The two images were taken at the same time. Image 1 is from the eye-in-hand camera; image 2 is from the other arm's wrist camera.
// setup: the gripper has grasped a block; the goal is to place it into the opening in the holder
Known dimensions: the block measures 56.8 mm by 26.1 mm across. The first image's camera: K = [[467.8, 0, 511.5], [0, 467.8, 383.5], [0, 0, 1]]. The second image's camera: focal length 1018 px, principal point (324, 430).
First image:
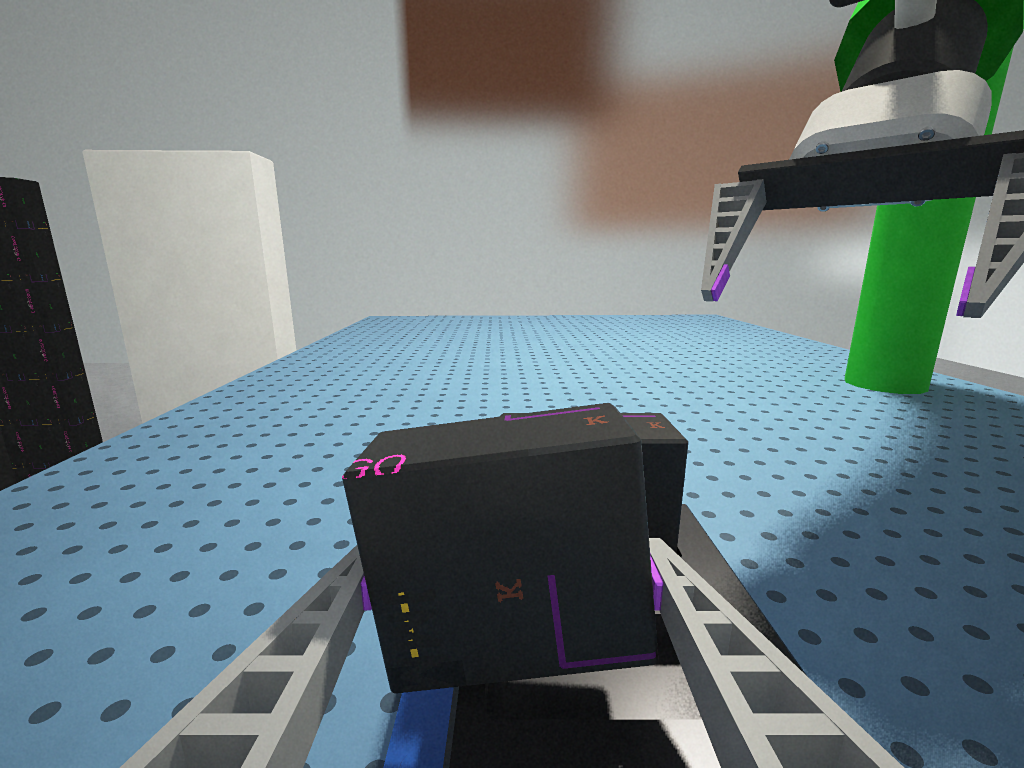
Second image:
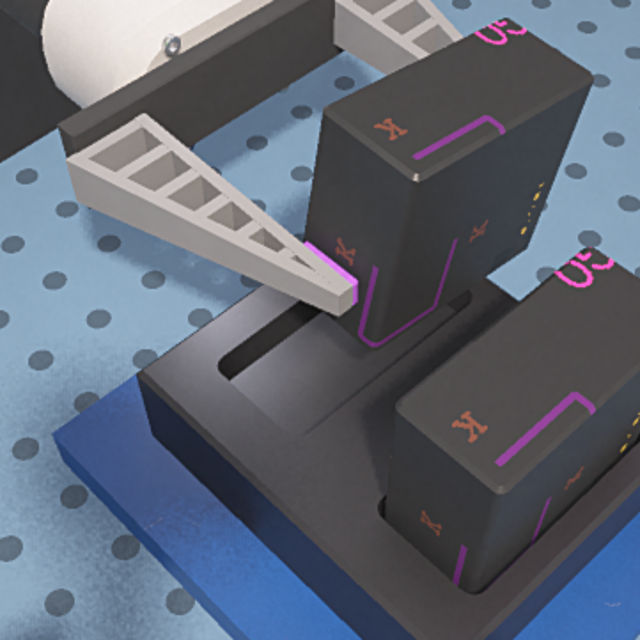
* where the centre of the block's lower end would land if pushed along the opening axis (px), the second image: (413, 283)
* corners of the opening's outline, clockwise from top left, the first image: (489, 614), (715, 614), (776, 719), (483, 719)
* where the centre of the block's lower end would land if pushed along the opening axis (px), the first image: (522, 656)
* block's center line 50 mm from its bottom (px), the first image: (492, 434)
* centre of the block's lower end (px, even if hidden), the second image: (415, 267)
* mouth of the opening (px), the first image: (614, 660)
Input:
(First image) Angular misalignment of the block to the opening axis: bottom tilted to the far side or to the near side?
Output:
near side
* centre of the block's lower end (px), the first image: (522, 636)
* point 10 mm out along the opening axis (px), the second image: (348, 302)
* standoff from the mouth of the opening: 6 mm
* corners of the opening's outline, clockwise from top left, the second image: (211, 364), (392, 232), (478, 296), (297, 442)
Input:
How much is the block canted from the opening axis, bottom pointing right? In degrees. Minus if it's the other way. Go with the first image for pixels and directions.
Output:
+8
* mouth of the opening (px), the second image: (347, 330)
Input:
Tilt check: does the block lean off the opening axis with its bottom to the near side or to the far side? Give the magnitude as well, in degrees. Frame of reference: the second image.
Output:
near side, 4°
